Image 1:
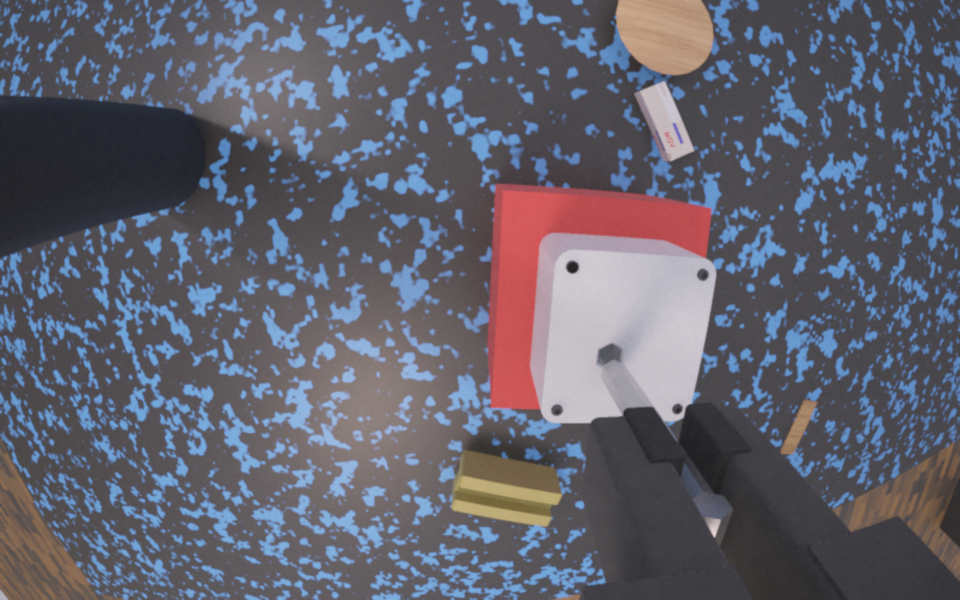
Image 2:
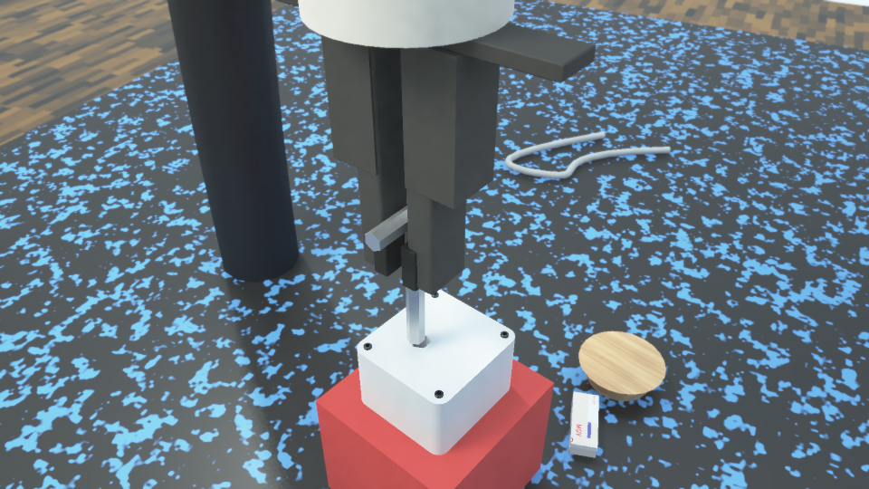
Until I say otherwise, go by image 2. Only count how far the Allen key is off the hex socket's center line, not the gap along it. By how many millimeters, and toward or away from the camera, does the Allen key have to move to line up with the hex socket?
3 mm away from the camera.
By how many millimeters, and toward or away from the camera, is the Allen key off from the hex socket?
3 mm toward the camera.
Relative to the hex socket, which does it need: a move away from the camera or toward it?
away
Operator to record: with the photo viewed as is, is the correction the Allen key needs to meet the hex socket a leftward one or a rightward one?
Rightward
